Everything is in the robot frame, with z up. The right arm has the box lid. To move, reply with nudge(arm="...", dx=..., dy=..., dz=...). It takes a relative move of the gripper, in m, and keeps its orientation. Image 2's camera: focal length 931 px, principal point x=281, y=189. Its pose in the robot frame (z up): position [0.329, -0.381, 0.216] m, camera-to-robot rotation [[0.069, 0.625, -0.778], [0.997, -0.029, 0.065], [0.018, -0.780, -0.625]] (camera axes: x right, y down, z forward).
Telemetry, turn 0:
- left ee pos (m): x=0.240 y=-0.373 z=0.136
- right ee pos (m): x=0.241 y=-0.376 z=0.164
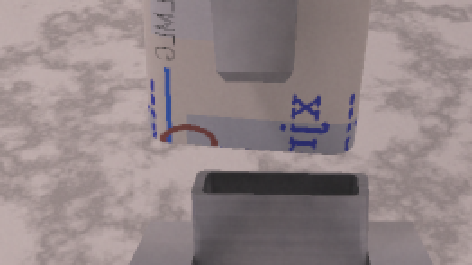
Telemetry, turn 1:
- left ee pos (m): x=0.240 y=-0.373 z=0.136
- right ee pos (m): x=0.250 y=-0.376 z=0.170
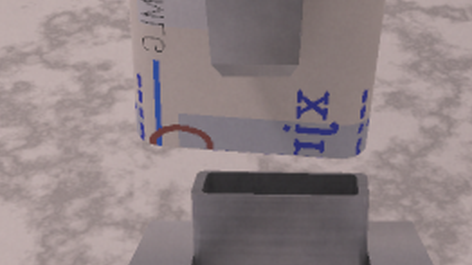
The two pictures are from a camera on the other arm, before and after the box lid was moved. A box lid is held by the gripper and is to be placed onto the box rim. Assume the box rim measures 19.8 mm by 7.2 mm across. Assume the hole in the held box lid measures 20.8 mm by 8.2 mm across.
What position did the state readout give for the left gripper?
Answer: x=0.240 y=-0.373 z=0.136

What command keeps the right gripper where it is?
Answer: nudge(arm="right", dx=0.000, dy=0.000, dz=0.000)
